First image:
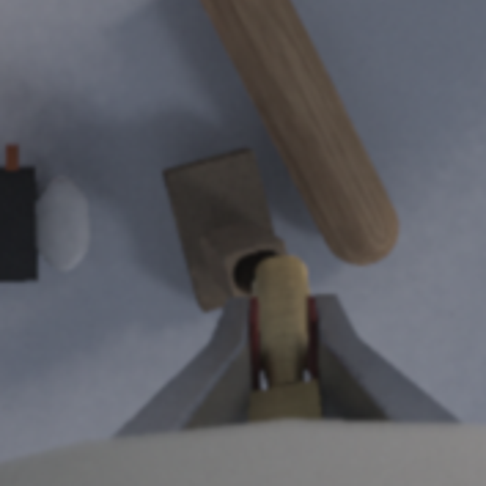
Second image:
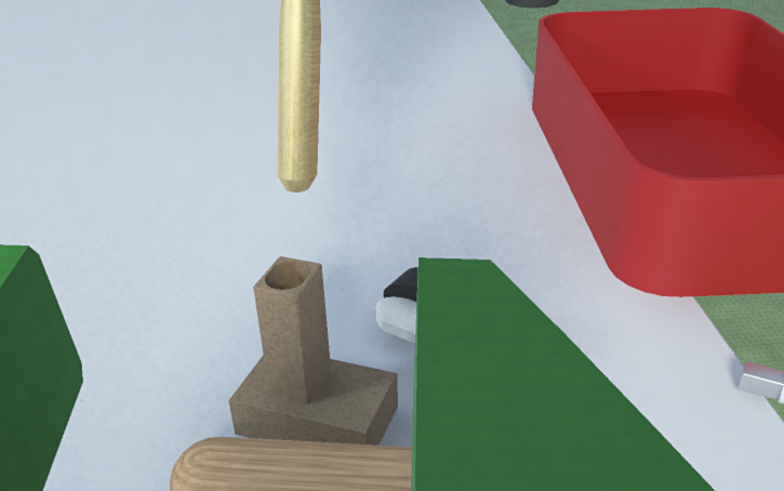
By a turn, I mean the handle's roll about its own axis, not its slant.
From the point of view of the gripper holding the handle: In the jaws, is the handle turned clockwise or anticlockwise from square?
anticlockwise
